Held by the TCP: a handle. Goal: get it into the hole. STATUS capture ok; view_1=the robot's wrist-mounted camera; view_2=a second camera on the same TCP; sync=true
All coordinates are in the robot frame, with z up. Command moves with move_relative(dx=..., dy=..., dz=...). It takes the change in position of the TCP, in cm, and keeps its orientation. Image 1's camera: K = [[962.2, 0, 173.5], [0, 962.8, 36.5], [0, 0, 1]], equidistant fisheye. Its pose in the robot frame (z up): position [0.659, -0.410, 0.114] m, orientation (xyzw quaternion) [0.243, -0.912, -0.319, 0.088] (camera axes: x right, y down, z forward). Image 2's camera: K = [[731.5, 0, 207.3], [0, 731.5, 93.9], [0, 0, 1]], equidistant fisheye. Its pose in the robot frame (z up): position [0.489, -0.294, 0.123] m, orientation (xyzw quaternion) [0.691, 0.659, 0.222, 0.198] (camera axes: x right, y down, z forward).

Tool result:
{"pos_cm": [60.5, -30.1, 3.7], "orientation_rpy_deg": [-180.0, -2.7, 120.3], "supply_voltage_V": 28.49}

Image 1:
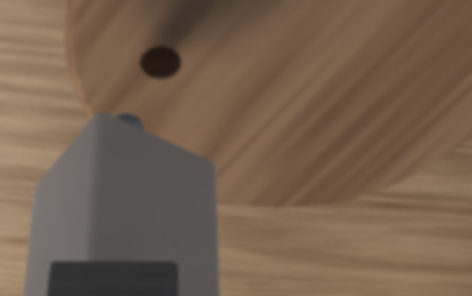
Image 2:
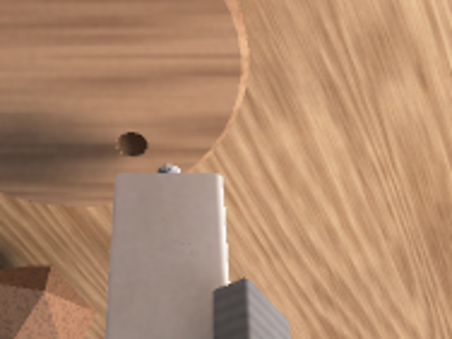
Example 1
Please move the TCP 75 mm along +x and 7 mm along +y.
move_relative(dx=7.5, dy=0.7, dz=0.0)
